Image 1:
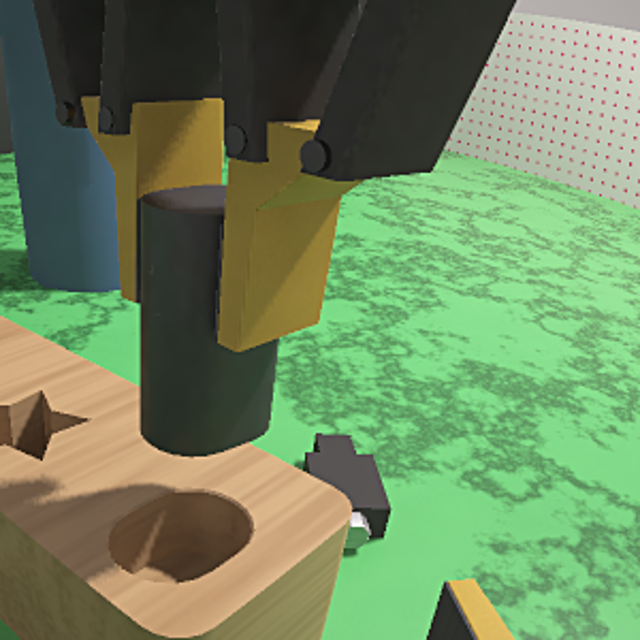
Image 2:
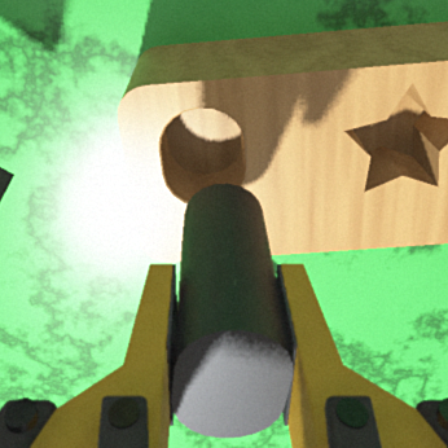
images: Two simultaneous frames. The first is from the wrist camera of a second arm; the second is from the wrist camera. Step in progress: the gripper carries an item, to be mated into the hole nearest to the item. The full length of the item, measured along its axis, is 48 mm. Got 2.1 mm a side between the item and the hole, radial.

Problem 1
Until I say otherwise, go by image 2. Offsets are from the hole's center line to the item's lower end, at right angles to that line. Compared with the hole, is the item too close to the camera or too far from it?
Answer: Too far
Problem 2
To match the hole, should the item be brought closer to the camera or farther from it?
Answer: Closer
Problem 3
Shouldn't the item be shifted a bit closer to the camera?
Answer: Yes
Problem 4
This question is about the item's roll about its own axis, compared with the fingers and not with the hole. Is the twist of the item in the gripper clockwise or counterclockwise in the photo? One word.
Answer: clockwise
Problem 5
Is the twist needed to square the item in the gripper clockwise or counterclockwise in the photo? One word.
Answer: counterclockwise
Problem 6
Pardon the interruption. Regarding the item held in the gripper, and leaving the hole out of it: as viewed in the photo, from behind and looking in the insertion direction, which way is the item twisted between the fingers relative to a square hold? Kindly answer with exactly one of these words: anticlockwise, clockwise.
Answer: clockwise
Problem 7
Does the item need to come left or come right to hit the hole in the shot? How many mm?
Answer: Left, 4.6 mm
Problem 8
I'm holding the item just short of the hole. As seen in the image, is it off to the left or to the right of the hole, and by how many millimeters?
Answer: To the right, 4.6 mm
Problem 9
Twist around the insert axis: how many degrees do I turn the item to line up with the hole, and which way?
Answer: 10°, counterclockwise
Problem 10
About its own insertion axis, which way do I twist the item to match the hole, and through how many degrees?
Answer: Counterclockwise, through 10 degrees.
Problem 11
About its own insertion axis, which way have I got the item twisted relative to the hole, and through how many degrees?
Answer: Clockwise, through 10 degrees.
